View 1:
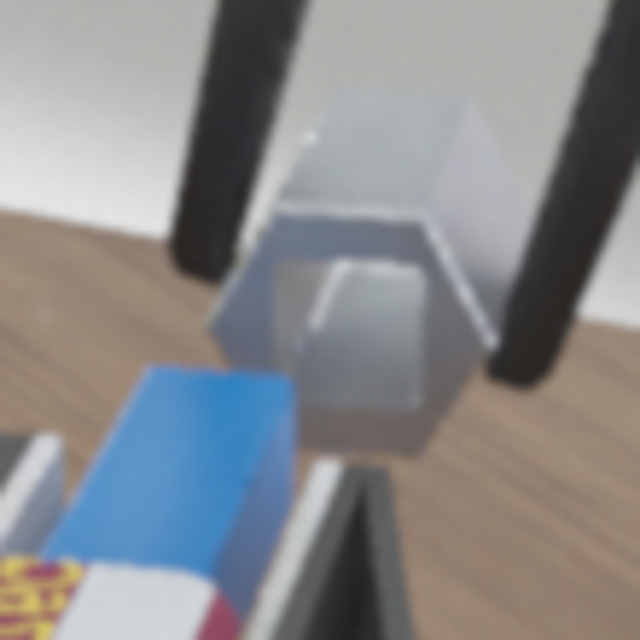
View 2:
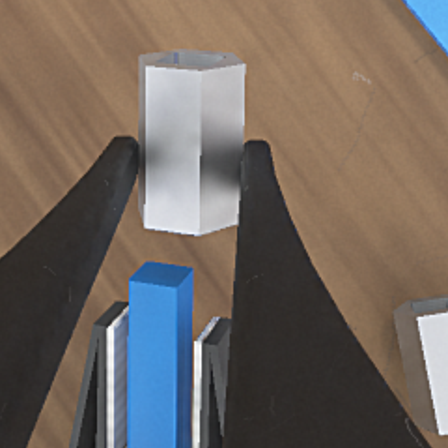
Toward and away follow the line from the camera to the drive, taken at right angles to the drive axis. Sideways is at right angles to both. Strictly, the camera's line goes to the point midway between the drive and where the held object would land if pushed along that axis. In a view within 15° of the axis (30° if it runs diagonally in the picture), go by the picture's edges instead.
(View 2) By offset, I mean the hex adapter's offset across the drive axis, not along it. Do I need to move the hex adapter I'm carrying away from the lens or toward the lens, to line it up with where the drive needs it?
I need to move it away from the lens.

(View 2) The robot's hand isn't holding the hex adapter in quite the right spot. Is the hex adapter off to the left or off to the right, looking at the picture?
It's off to the right.

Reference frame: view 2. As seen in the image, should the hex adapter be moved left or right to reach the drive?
Left

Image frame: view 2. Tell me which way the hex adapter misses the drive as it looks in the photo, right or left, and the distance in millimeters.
Right, 5 millimeters
